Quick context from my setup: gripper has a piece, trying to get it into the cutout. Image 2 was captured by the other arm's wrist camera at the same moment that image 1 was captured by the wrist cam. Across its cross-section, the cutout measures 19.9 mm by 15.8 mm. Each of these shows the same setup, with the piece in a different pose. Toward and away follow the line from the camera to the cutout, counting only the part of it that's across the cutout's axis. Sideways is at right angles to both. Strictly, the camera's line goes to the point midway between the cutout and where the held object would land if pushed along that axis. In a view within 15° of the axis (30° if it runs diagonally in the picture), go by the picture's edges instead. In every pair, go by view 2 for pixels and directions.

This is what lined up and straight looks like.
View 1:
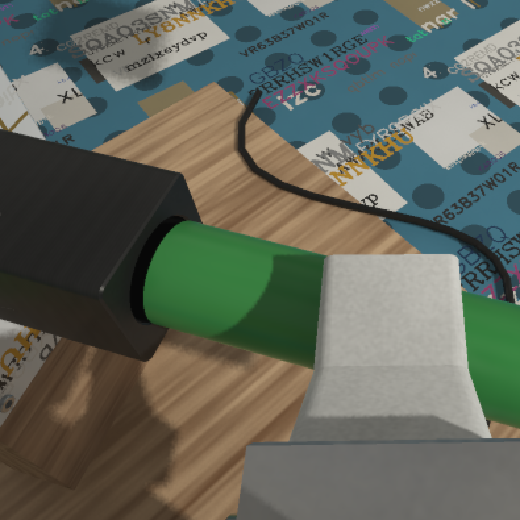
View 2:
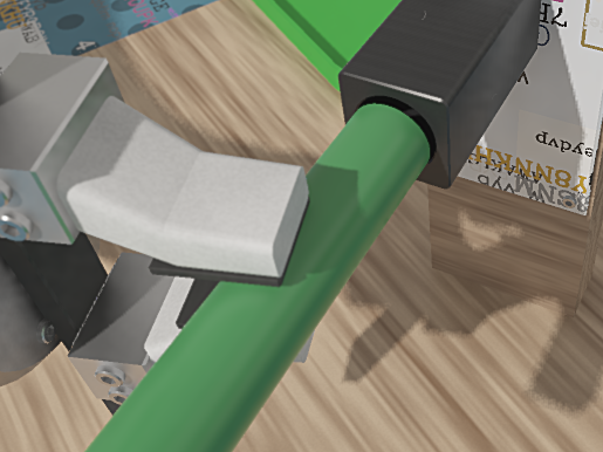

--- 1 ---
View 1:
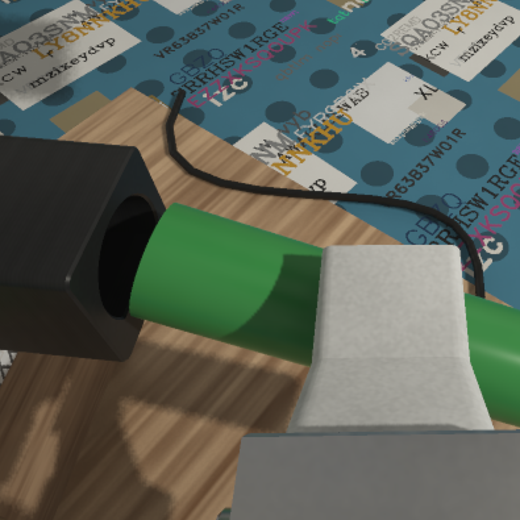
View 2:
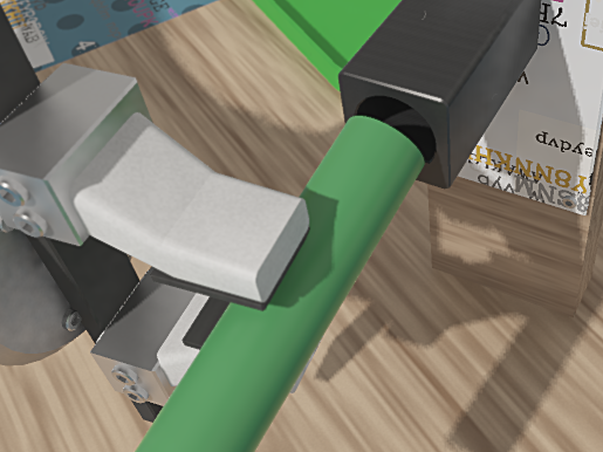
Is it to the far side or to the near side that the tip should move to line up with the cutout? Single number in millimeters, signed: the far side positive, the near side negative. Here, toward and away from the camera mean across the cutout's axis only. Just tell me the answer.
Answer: 0
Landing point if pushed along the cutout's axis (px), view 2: (394, 132)

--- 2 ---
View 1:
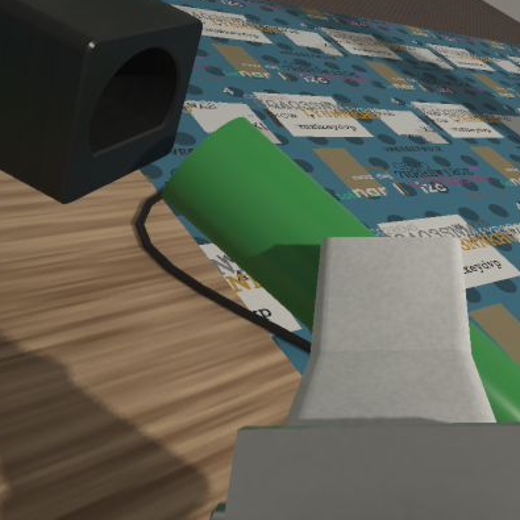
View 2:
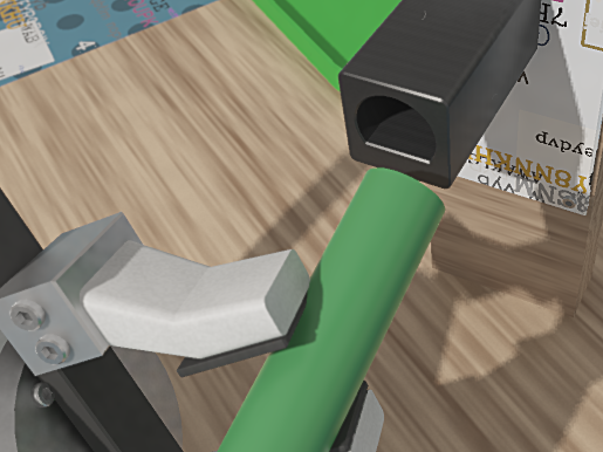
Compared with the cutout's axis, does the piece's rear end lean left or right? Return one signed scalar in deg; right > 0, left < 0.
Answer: 7.1
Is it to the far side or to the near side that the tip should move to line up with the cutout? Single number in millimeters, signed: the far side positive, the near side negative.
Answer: -3
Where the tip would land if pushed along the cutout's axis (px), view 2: (424, 164)
